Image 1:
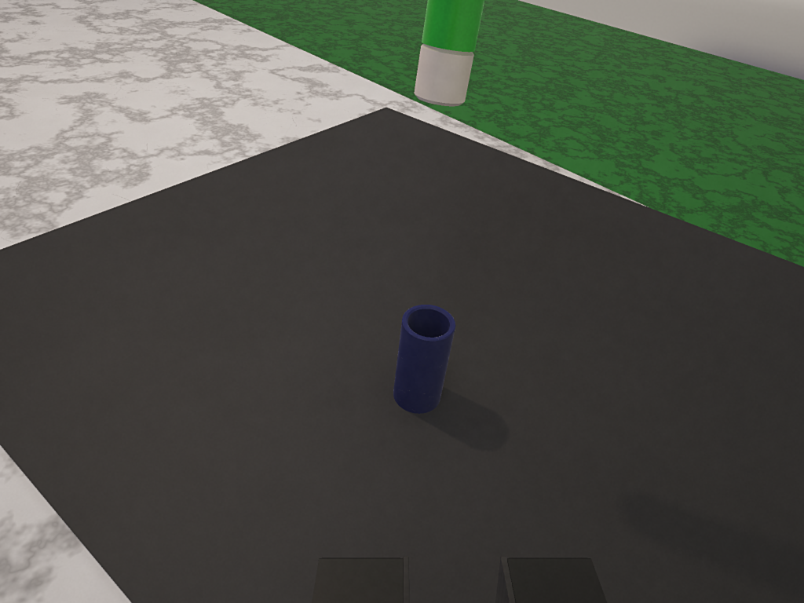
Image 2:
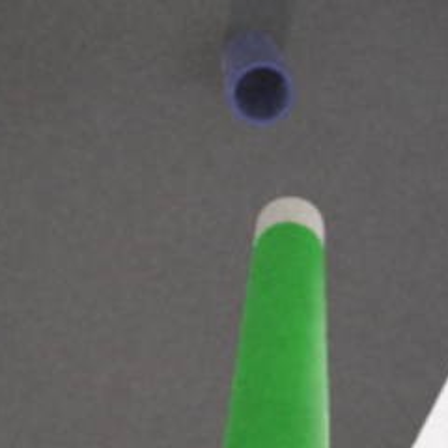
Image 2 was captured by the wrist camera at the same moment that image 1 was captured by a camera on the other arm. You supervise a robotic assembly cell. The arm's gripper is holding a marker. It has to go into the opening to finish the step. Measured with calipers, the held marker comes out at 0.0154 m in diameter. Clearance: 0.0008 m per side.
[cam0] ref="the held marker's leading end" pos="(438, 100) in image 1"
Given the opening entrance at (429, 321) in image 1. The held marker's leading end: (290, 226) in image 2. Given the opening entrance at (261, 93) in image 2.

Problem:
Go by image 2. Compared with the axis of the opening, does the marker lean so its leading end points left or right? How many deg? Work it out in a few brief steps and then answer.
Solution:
Leading end at (290, 226)
50 mm back along its center line: (283, 336)
If it were straight, that would be at (322, 338)
The difference has a component of 36.6 px left
At about 5.53 px/mm, that's 36.6 / 5.53 = 6.6 mm
Its tail end leans asin(6.6 / 50) = 8° that way, so its leading end points right
Answer: Right, 8 degrees

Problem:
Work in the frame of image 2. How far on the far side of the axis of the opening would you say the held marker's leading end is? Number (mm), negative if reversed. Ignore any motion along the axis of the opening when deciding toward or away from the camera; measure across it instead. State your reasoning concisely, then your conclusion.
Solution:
Image 2: leading end at (290, 226), opening at (261, 93)
Image 1: leading end at (438, 100), opening at (429, 321)
Let g be the gap along the axis, d the offset away from image 2's camera, and s the offset to the right in image 2
s ≈ -3.1 mm
In image 2 it looks 31.2 mm out along the axis: 0.28 g + 0.96 d + 0.02 s = 31.2
In image 1 it looks 66.2 mm out along the axis: 0.75 g - 0.06 d - 0.66 s = 66.2
Solving: g = 86.1 mm, d = 7.4 mm
Answer: 7.4

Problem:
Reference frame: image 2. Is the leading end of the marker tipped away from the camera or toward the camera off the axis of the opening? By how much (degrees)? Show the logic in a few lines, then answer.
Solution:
Leading end at (290, 226)
50 mm back along its center line: (283, 336)
If it were straight, that would be at (322, 338)
The difference has a component of 10.5 px toward the camera
At about 4.69 px/mm, that's 10.5 / 4.69 = 2.2 mm
Its tail end leans asin(2.2 / 50) = 3° that way, so its leading end points away from the camera
Answer: Away, 3 degrees
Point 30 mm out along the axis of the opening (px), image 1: (439, 260)
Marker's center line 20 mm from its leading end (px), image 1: (451, 26)
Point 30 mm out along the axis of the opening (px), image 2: (270, 121)
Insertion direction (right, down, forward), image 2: [0.00, -0.44, 0.90]
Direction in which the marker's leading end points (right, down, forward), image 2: [0.14, -0.43, 0.89]
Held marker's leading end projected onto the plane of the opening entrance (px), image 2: (259, 118)
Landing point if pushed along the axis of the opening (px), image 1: (410, 314)

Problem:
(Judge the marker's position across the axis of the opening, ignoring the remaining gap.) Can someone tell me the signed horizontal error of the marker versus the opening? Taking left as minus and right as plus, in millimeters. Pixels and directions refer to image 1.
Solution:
-7.9 mm

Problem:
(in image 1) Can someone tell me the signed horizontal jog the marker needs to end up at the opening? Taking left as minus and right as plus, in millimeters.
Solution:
+7.9 mm
